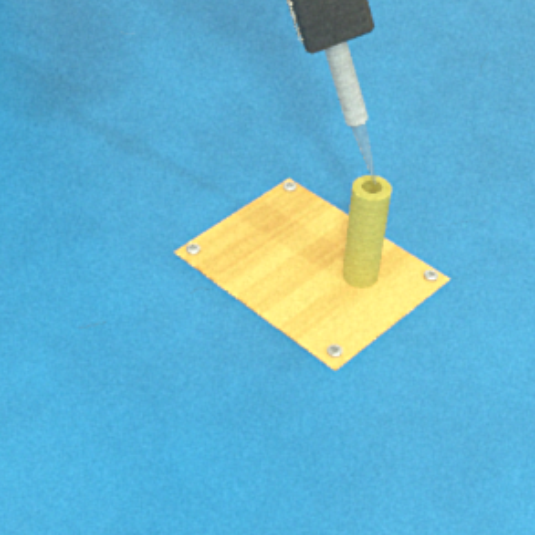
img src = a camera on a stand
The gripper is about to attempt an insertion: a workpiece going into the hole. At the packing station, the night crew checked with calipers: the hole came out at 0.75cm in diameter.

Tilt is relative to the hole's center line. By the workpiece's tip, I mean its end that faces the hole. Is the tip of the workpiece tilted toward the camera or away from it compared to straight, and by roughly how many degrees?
Toward the camera, 5°
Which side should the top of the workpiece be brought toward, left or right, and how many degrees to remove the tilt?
Right, 20°
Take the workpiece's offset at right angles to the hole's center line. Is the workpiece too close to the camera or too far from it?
Too far
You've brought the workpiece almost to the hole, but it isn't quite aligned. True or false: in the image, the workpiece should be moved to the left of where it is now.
True
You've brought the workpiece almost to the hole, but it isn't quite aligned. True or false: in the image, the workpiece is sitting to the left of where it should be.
False
